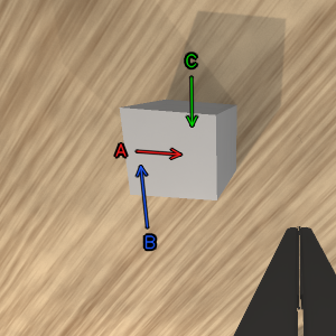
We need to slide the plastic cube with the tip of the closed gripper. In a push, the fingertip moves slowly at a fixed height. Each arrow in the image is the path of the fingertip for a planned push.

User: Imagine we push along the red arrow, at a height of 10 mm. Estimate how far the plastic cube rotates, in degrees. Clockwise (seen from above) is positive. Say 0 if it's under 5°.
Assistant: -23
